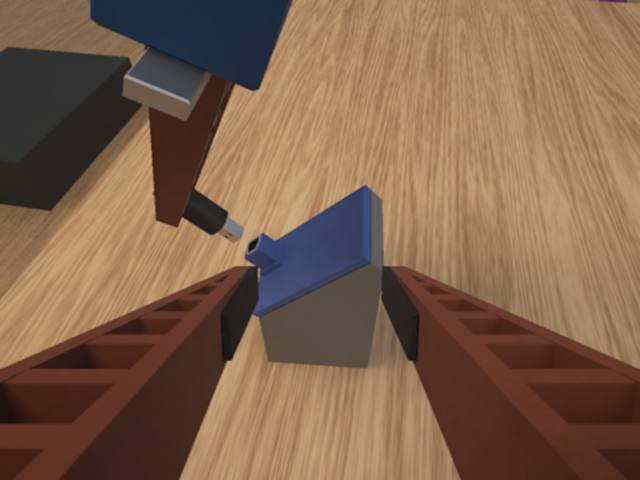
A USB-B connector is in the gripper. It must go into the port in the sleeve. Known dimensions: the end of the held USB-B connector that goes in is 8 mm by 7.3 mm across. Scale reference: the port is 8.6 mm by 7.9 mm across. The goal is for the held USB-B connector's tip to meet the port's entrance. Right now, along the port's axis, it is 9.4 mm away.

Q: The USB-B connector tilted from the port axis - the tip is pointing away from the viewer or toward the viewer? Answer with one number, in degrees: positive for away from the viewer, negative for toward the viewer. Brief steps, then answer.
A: Tip at [238, 236]
30 mm back along its center line: [189, 204]
If it were straight, that would be at [190, 204]
The difference has a component of 0.3 px away from the viewer
At about 0.51 px/mm, that's 0.3 / 0.51 = 0.6 mm
Its tail end leans asin(0.6 / 30) = 1° that way, so its tip points toward the viewer
Final answer: -1
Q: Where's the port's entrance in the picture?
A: [253, 245]
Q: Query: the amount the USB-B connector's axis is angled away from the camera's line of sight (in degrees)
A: 70
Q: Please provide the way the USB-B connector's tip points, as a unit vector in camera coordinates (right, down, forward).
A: [0.70, 0.52, 0.49]
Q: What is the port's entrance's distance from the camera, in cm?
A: 22.9 cm
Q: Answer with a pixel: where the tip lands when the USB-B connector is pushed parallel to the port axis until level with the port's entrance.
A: [252, 245]
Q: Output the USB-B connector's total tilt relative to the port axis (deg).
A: 1
